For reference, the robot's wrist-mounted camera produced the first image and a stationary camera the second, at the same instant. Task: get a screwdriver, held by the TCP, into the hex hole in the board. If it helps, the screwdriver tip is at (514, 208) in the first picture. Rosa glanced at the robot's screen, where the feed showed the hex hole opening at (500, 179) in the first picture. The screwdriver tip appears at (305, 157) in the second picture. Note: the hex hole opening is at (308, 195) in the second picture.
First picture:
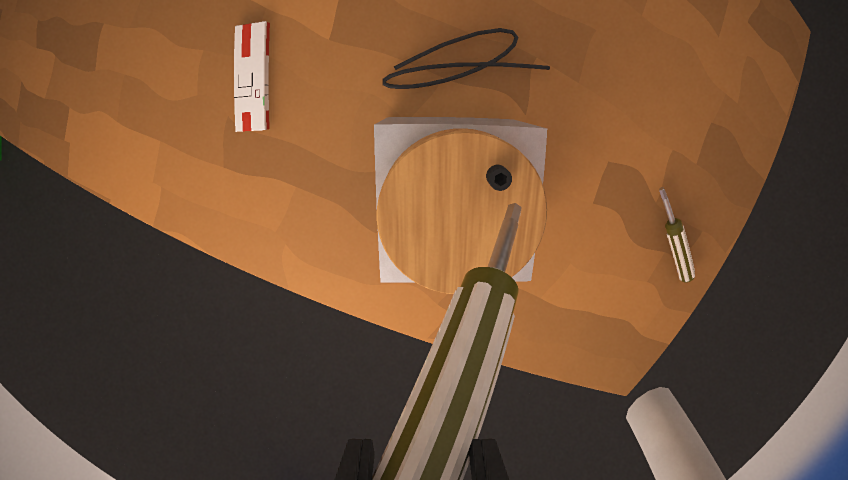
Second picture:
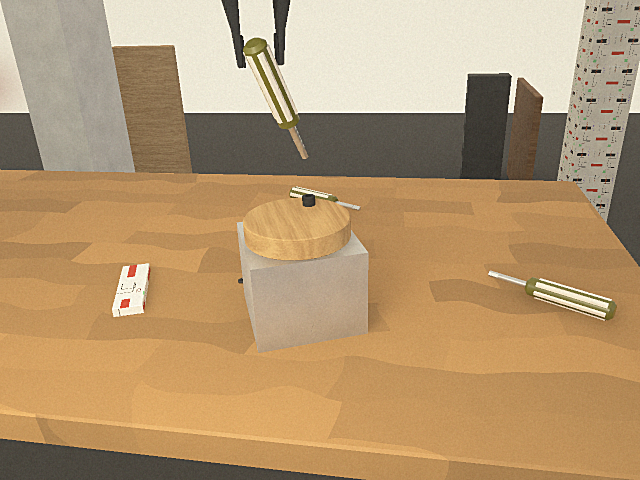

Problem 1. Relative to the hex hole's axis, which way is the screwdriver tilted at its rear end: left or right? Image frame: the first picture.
left
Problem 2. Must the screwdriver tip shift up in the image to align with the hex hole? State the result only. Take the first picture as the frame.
yes
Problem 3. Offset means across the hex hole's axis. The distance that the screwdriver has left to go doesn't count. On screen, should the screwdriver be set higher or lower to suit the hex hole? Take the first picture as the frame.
higher
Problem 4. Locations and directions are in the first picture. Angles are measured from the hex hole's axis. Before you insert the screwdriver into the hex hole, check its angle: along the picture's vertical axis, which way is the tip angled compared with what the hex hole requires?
Up
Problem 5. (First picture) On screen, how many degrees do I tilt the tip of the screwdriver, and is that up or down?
21°, down
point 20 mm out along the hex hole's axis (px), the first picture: (510, 189)
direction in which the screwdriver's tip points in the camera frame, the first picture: [0.36, -0.65, 0.67]
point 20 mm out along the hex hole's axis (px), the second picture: (307, 174)
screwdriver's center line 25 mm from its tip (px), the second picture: (295, 136)
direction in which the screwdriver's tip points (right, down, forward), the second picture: [0.30, 0.59, 0.75]
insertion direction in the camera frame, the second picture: [0.04, 0.91, 0.42]
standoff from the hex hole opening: 37.4 mm
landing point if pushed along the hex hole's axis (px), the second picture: (307, 197)
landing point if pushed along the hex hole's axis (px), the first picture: (496, 185)
